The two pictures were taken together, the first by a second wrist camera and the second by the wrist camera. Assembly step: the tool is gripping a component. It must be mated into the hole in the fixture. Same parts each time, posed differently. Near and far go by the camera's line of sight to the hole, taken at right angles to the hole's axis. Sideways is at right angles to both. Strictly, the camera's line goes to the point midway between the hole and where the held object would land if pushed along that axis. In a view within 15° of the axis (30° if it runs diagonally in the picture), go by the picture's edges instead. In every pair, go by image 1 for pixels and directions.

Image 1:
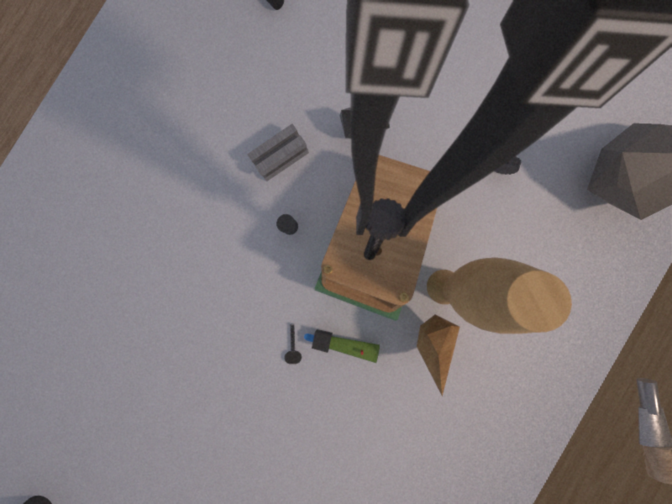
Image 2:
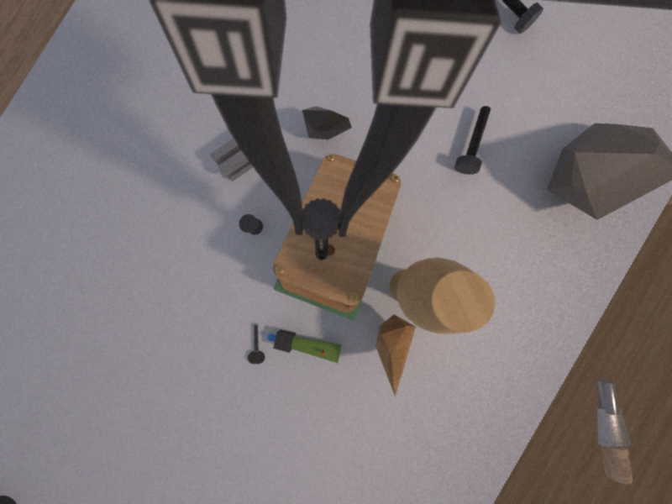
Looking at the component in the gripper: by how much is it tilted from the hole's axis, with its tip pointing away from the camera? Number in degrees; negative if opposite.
-1

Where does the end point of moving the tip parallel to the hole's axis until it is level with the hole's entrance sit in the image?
[369, 255]

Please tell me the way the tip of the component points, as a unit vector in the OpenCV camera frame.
[-0.03, 0.35, 0.94]

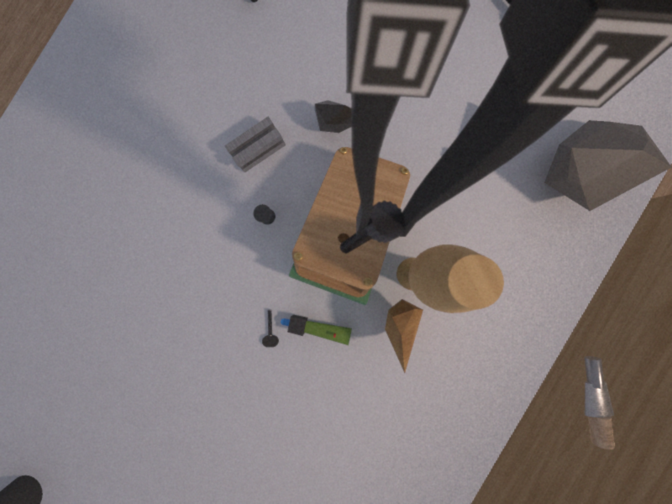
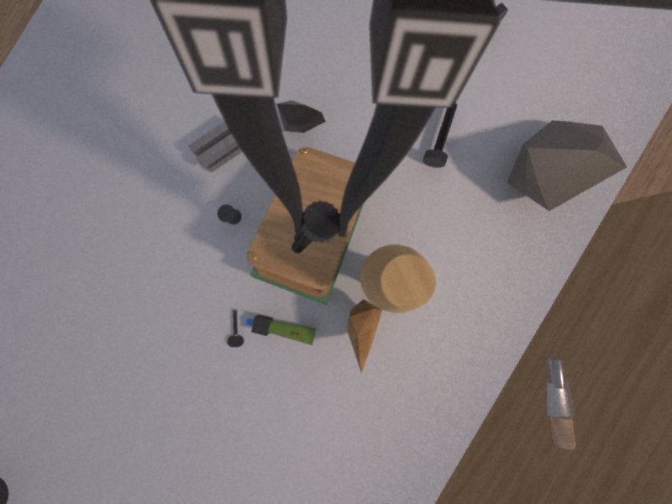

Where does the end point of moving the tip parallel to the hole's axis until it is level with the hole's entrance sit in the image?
[343, 253]

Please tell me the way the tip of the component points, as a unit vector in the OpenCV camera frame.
[-0.34, 0.24, 0.91]

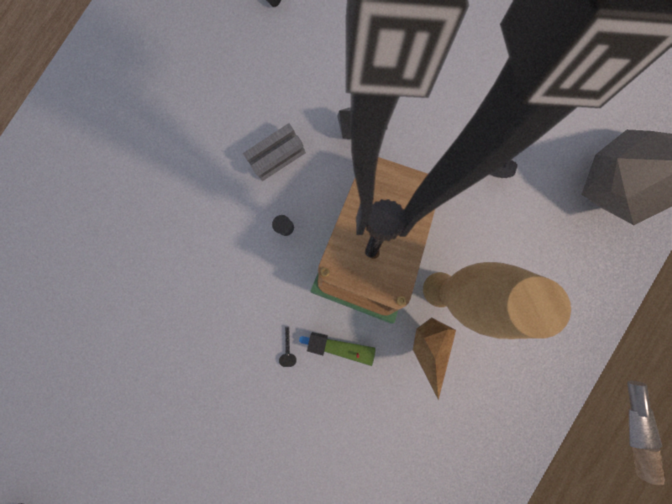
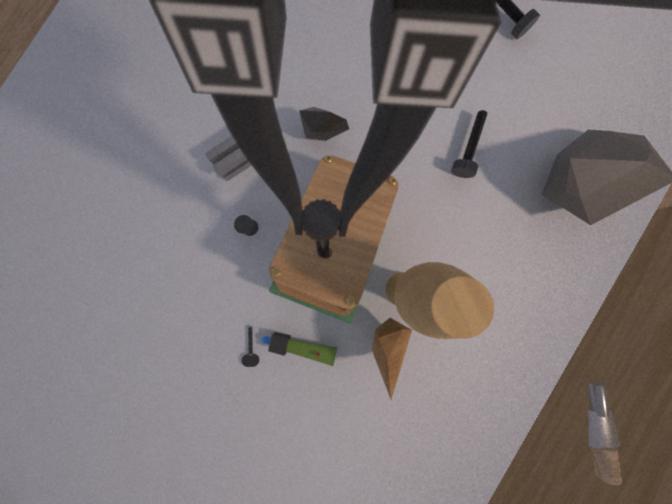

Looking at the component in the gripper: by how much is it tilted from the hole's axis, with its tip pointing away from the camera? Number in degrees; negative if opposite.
3

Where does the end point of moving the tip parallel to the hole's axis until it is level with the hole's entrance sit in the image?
[370, 252]

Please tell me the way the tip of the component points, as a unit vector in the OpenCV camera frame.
[-0.01, 0.31, 0.95]

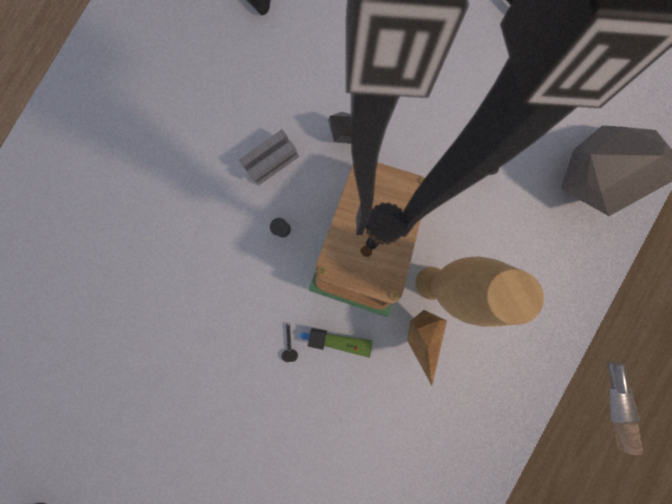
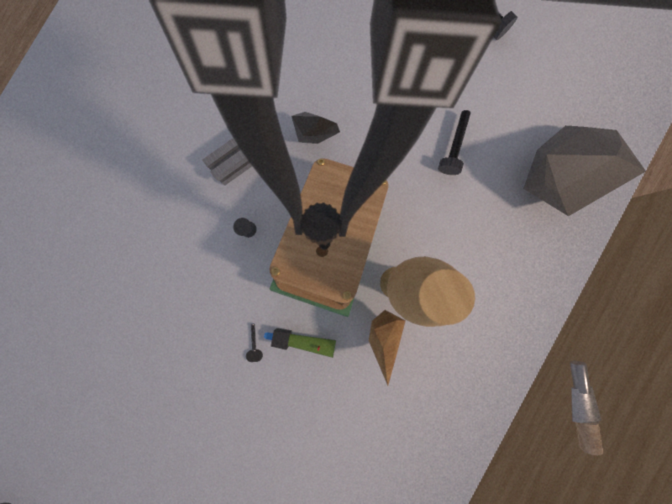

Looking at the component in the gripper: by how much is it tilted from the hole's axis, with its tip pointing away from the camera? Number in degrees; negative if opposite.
10

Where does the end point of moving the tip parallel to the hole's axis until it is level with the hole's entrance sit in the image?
[368, 249]

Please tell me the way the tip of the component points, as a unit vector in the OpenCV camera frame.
[0.01, 0.16, 0.99]

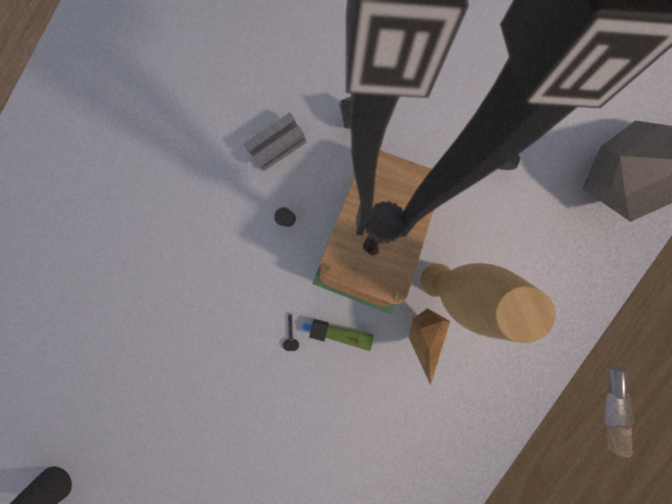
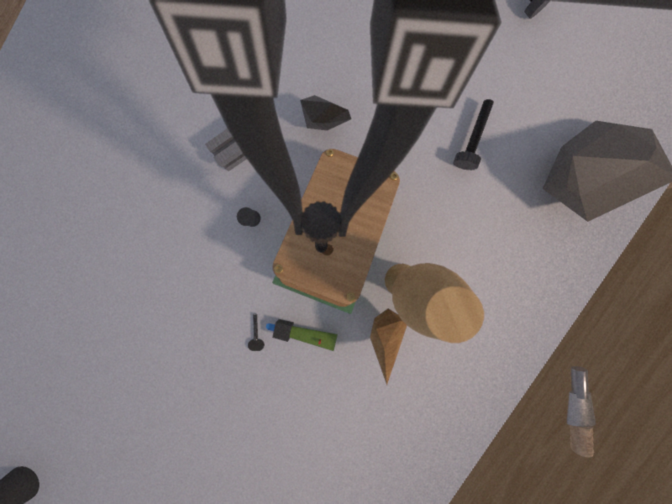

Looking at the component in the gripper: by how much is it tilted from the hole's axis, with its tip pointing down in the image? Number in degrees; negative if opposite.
-1

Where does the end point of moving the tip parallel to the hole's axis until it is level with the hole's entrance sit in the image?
[367, 249]

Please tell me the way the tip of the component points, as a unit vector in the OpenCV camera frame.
[-0.03, 0.22, 0.98]

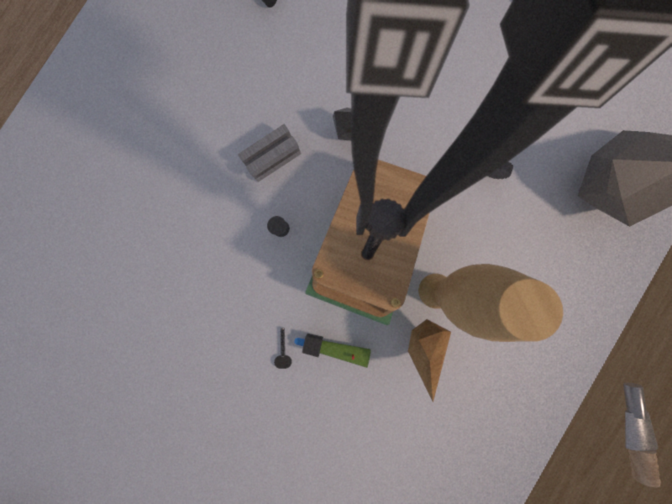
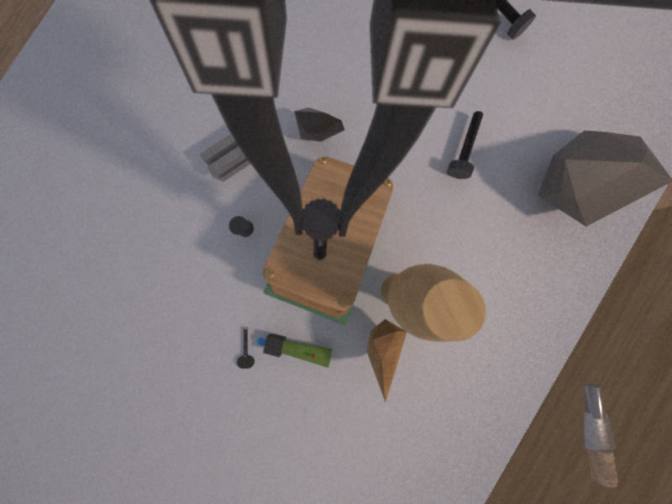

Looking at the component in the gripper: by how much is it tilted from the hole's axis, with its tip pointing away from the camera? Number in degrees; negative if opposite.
0

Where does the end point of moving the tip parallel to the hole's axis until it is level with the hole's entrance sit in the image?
[367, 254]

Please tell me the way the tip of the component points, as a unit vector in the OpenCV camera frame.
[-0.05, 0.34, 0.94]
